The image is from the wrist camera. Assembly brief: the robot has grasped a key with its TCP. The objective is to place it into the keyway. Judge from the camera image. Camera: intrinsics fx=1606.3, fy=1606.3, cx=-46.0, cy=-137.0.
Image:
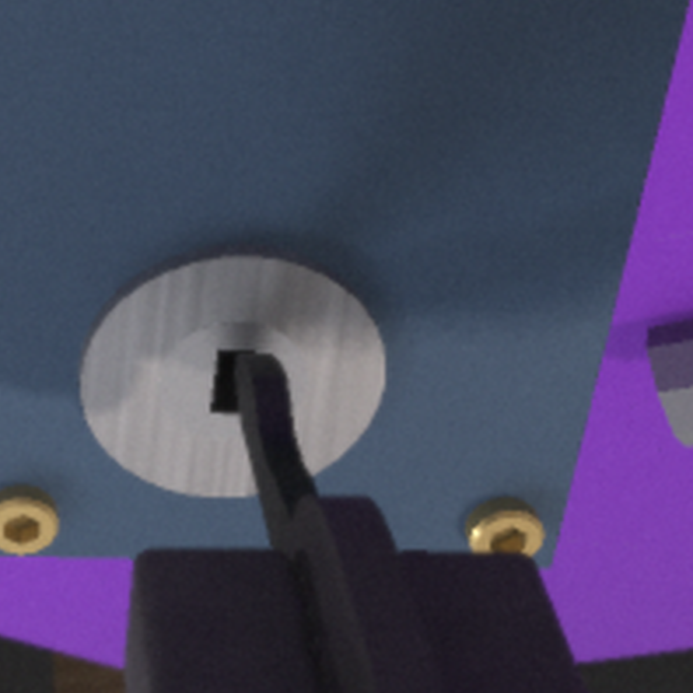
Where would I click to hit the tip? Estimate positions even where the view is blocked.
(253, 362)
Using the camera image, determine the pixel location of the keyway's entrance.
(232, 381)
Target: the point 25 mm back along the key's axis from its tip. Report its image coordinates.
(326, 634)
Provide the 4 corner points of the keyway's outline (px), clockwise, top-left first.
(217, 348), (256, 349), (247, 414), (209, 413)
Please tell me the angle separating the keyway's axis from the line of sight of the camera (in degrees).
42 degrees
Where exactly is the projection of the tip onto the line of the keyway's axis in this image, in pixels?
(235, 393)
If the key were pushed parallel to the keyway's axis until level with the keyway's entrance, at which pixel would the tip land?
(250, 350)
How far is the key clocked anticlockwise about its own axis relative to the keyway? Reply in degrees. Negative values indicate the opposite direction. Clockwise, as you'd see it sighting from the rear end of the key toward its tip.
1
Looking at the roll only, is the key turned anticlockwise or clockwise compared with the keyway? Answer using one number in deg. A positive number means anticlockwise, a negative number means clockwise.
1
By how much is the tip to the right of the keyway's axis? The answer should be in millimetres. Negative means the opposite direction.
2.0
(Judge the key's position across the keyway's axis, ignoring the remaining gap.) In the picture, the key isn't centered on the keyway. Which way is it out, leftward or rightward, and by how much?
Rightward, 2.0 mm
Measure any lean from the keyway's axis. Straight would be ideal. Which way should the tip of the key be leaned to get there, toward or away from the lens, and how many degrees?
Away from the lens, 4°
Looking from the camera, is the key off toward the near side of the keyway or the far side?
Near side
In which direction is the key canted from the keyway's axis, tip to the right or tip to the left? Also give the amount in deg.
left, 1 degree
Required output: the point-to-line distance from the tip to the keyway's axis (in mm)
3.4 mm
